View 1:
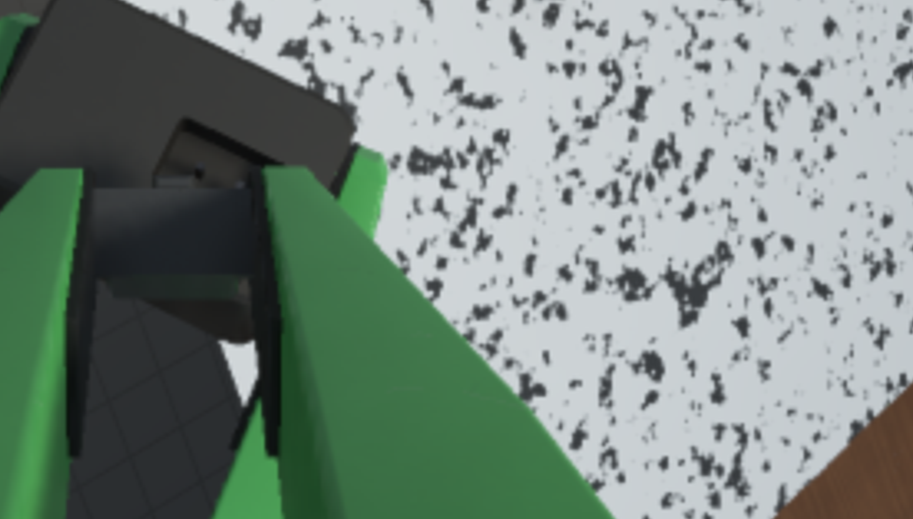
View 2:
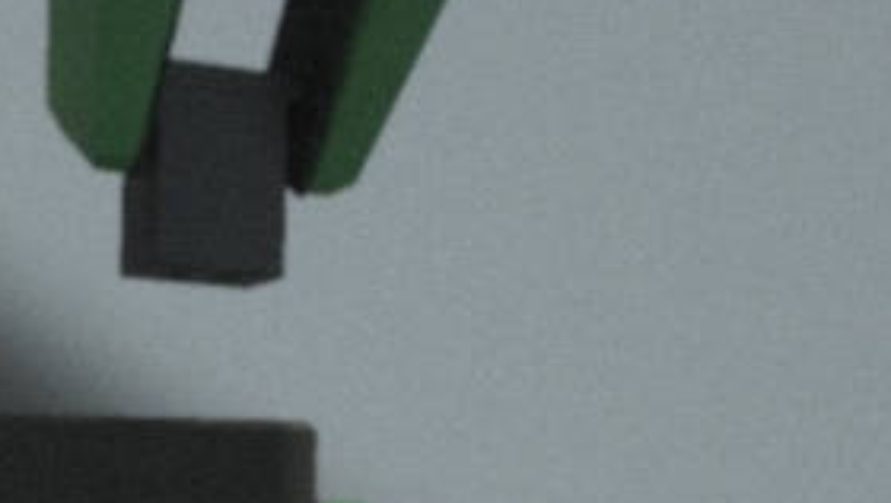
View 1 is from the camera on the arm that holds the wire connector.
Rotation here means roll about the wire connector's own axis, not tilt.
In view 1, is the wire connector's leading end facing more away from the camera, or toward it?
Away
